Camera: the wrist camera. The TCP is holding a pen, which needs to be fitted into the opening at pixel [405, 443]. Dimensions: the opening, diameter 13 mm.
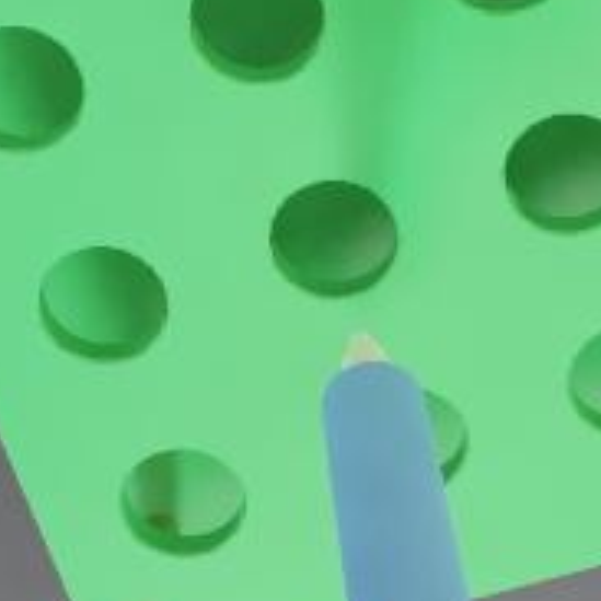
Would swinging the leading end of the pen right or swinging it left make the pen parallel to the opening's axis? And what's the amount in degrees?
right, 5.1°
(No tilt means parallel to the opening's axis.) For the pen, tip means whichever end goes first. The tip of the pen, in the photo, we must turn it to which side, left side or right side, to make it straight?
right
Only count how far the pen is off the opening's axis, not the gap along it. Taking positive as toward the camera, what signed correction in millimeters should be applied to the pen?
-14.1 mm
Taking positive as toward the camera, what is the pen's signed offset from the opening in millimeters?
+14.1 mm
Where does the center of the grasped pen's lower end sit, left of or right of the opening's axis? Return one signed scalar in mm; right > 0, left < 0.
-4.6
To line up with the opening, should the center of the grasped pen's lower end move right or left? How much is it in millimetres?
right, 4.6 mm
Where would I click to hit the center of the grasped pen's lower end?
(359, 333)
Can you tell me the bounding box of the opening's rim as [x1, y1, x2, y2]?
[343, 389, 466, 495]
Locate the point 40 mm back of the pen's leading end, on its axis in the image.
(397, 544)
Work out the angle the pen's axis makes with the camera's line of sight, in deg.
27.5°
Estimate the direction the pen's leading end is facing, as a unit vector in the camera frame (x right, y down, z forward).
[-0.13, -0.40, 0.91]
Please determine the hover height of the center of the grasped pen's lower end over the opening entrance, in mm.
2.1 mm
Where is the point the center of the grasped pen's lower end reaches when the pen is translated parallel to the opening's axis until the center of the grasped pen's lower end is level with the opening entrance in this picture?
(360, 324)
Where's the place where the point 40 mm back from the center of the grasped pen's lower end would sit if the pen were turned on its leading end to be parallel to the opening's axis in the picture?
(356, 548)
